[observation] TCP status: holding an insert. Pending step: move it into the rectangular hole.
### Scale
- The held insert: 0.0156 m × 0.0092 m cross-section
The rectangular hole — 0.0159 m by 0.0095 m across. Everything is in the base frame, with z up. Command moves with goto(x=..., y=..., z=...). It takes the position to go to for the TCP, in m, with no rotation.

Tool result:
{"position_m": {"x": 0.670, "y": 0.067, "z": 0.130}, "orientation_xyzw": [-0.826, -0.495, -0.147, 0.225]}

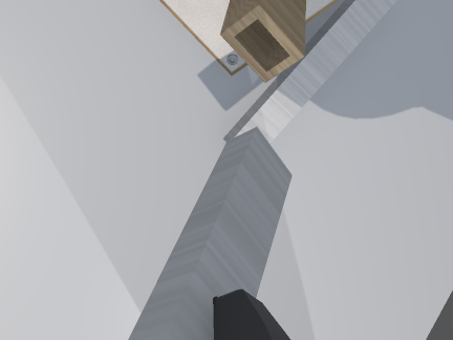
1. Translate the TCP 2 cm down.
goto(x=0.670, y=0.067, z=0.110)

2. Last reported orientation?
[-0.826, -0.495, -0.147, 0.225]
